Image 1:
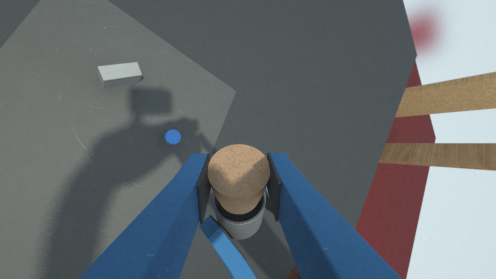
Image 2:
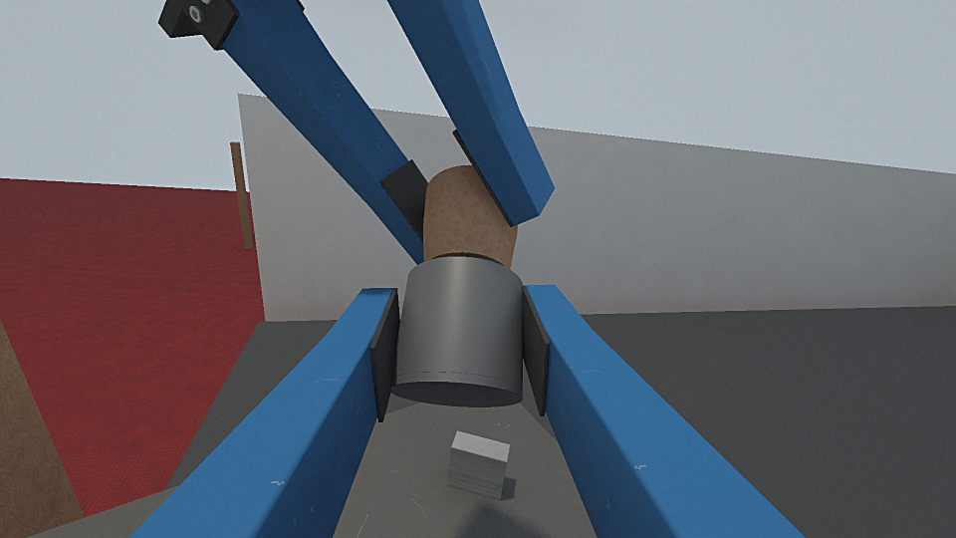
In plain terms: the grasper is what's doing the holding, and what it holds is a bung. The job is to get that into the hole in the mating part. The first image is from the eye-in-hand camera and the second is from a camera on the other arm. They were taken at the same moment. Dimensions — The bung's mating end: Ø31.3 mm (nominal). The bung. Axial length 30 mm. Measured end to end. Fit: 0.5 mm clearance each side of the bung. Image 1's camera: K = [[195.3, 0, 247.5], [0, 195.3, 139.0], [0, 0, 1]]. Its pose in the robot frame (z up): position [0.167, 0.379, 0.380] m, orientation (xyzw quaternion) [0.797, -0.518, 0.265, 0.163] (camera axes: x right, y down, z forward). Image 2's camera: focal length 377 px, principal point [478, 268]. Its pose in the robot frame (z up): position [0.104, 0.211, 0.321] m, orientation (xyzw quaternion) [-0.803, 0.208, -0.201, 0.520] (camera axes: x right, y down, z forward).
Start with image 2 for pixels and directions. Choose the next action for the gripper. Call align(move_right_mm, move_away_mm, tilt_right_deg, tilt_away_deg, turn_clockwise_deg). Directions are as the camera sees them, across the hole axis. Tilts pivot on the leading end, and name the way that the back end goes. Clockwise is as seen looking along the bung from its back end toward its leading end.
align(-0.1, -0.2, 0, 0, 0)

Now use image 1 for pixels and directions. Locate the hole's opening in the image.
[239, 196]

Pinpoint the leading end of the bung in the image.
[239, 193]

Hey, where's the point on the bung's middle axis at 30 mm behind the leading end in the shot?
[239, 168]

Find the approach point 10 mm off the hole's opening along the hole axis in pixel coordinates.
[239, 189]

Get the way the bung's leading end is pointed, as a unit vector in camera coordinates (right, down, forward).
[-0.03, 0.66, 0.75]

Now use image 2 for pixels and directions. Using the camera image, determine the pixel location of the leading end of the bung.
[466, 274]

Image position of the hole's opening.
[465, 284]

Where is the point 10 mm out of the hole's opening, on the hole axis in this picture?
[467, 257]

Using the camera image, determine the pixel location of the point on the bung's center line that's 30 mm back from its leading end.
[473, 198]

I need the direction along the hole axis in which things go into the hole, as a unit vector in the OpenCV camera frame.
[-0.06, 0.88, -0.48]

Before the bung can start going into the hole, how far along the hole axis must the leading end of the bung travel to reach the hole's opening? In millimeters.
3.9 mm

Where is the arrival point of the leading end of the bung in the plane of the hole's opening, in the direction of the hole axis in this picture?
[465, 285]

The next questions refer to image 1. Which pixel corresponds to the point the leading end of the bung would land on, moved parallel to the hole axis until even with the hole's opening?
[239, 196]
